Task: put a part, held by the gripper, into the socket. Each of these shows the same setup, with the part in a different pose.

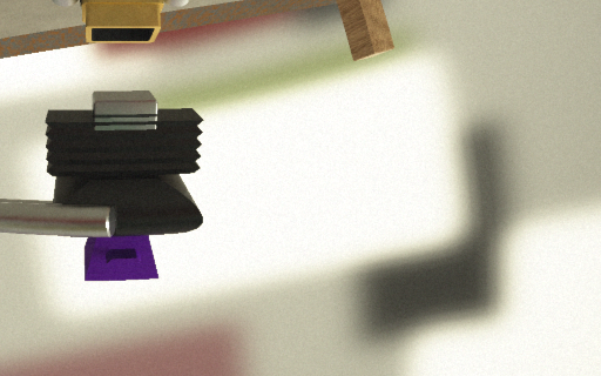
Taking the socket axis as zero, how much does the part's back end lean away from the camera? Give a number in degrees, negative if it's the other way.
+21
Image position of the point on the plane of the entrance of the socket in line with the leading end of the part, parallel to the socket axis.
(122, 32)

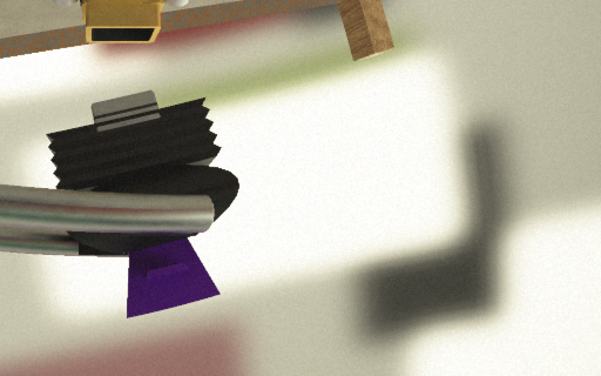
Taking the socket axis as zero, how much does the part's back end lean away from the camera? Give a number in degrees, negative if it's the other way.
-12
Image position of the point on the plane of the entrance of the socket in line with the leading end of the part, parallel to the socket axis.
(121, 32)

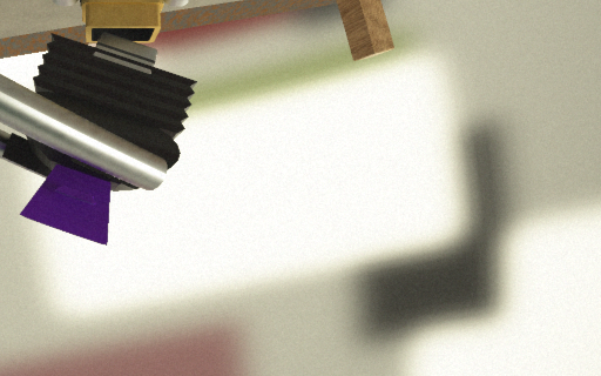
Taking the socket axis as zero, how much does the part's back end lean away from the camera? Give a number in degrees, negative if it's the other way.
-12
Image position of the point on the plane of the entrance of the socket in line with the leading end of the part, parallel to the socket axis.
(127, 37)

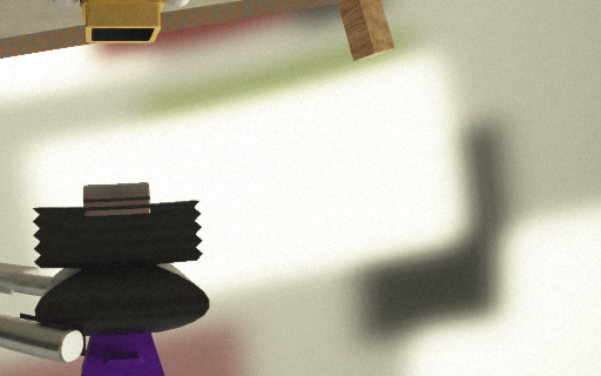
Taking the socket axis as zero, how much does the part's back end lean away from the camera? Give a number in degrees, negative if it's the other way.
-4
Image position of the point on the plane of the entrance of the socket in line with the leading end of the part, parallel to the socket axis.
(113, 31)
